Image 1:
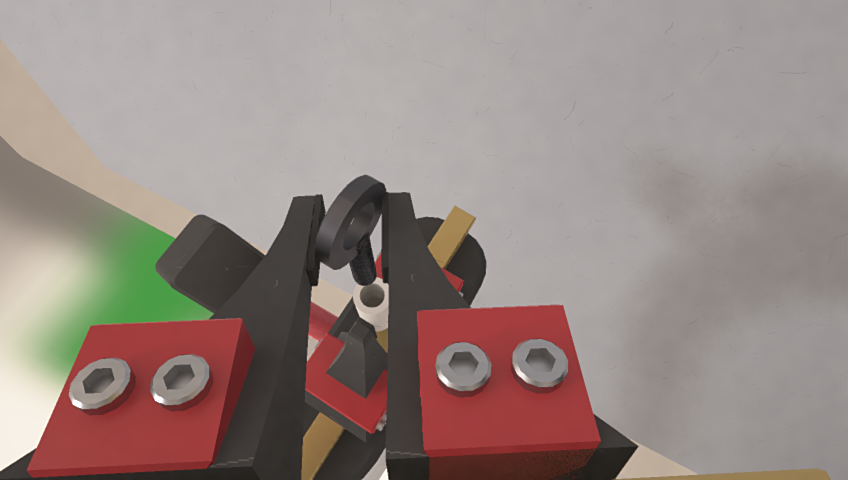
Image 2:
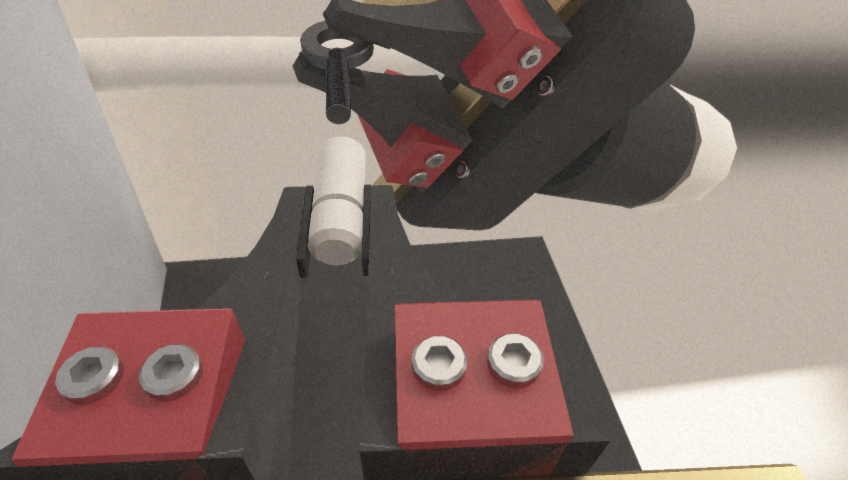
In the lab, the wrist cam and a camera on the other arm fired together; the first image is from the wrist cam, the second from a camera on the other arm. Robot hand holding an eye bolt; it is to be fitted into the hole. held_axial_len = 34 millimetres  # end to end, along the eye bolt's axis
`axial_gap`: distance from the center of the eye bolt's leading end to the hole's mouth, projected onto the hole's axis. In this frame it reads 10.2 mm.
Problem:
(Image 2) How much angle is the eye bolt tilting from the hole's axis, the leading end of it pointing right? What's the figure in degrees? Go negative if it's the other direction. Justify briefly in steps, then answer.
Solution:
Leading end at (338, 115)
20 mm back along its center line: (337, 57)
If it were straight, that would be at (343, 62)
The difference has a component of 5.9 px left
At about 4.63 px/mm, that's 5.9 / 4.63 = 1.3 mm
Its tail end leans asin(1.3 / 20) = 4° that way, so its leading end points right
=> 4
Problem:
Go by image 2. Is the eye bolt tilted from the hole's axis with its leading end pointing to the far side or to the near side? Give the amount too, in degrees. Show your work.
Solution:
Leading end at (338, 115)
20 mm back along its center line: (337, 57)
If it were straight, that would be at (343, 62)
The difference has a component of 4.2 px to the near side
At about 4.15 px/mm, that's 4.2 / 4.15 = 1.0 mm
Its tail end leans asin(1.0 / 20) = 3° that way, so its leading end points to the far side
=> 3 degrees to the far side
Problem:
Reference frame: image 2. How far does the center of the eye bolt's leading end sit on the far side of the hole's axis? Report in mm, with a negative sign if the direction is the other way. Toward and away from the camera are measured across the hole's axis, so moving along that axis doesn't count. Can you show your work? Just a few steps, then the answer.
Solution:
Image 2: leading end at (338, 115), hole at (342, 155)
Image 1: leading end at (365, 275), hole at (372, 295)
Let g be the gap along the axis, d the offset away from image 2's camera, and s the offset to the right in image 2
s ≈ -1.3 mm
In image 2 it looks 7.7 mm out along the axis: 0.63 g - 0.78 d - 0.01 s = 7.7
In image 1 it looks -0.4 mm across the axis (right is positive): 0.79 d - 0.62 s = -0.4
Solving: g = 10.3 mm, d = -1.5 mm
=> -1.5
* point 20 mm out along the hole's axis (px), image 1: (366, 271)
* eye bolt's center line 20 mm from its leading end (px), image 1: (355, 236)
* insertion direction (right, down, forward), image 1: [-0.03, 0.33, 0.94]
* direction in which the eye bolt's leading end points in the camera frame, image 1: [-0.01, 0.40, 0.92]
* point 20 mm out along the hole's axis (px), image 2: (346, 94)
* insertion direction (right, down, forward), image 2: [0.05, 0.74, -0.67]
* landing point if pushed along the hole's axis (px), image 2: (335, 147)
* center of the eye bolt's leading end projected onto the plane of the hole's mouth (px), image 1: (368, 287)
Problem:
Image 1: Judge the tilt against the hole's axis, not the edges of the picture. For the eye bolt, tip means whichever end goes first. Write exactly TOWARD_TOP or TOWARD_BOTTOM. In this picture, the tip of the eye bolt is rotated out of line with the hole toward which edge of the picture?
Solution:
TOWARD_BOTTOM
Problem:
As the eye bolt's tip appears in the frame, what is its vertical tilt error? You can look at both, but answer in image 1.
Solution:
Tip tilted down
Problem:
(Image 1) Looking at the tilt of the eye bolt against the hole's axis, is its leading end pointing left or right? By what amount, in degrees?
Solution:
1 degree right
